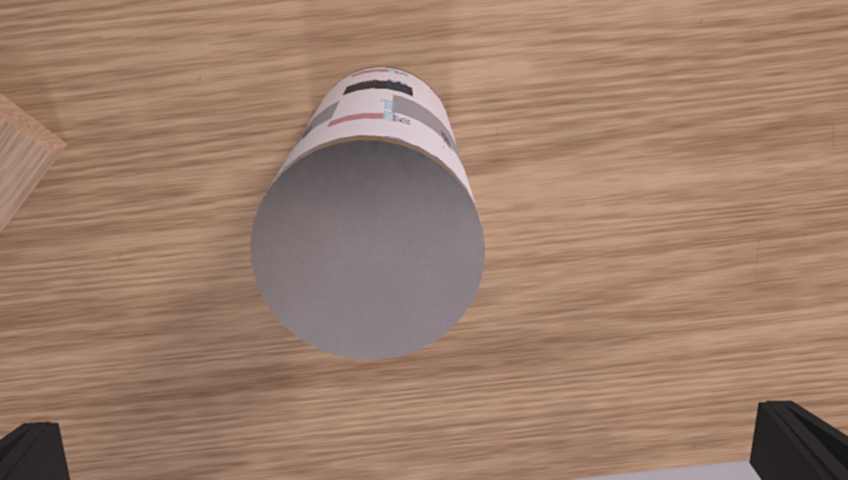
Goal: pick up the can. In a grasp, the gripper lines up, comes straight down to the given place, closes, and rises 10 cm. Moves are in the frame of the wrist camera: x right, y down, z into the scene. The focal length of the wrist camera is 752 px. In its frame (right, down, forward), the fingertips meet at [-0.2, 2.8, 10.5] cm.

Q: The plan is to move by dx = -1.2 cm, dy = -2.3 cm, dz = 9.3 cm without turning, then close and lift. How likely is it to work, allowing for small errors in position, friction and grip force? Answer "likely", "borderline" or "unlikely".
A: likely
